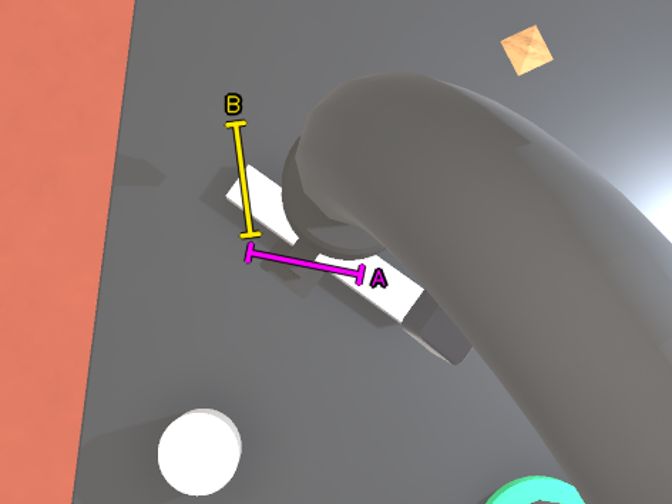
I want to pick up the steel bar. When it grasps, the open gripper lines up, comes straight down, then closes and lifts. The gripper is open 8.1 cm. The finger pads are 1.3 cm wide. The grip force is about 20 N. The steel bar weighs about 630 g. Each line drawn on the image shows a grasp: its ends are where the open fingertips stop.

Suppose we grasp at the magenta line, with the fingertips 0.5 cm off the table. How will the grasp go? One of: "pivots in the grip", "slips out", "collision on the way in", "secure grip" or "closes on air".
collision on the way in
